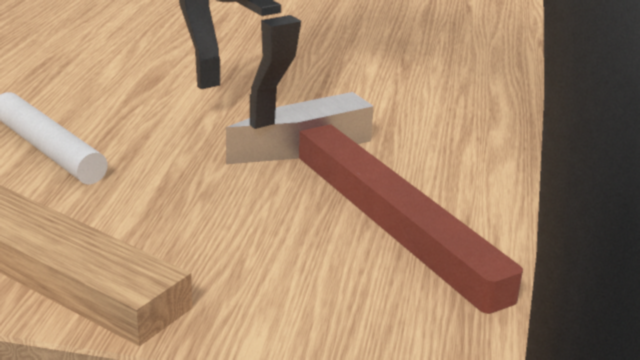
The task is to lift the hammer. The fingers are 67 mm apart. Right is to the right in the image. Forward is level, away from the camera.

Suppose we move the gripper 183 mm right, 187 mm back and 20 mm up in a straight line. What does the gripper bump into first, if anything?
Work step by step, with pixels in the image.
Path of the gripper's tip: [234, 104] to [571, 235]
Height above the table: 28 mm to 48 mm
Nothing is in the way.
Answer: Nothing
